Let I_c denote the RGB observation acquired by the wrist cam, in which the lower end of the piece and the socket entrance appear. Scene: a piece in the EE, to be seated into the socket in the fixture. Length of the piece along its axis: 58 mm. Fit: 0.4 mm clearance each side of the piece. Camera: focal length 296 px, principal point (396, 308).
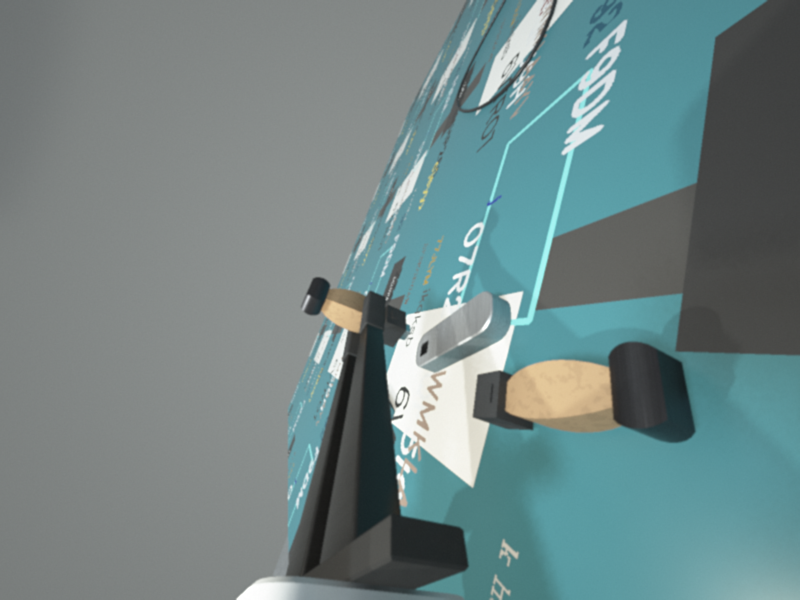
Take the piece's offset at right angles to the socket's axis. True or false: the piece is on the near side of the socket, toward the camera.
False
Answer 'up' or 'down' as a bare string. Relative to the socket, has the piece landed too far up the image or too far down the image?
up
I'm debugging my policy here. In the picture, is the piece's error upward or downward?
Upward
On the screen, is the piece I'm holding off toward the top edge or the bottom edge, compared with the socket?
top
